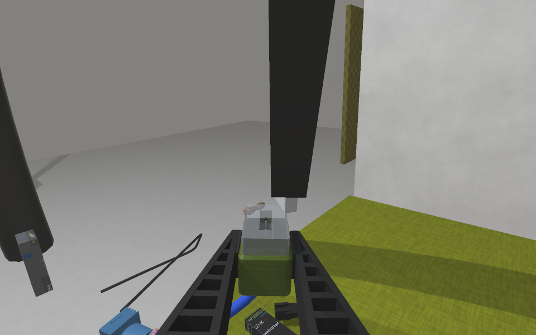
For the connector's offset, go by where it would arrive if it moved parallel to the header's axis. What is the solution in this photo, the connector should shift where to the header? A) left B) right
A
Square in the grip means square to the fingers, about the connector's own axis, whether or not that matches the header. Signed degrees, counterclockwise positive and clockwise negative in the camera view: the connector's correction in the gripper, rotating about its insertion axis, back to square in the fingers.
-17°
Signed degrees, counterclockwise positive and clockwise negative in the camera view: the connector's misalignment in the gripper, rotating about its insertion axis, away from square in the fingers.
17°
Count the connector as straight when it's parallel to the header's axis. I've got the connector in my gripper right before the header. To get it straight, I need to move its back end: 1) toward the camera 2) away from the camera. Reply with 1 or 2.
2
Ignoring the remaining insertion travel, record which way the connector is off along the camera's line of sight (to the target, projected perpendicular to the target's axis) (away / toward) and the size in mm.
Toward, 5.5 mm
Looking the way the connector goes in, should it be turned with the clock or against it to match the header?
With it
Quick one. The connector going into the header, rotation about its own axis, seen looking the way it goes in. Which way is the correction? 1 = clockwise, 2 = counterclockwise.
1
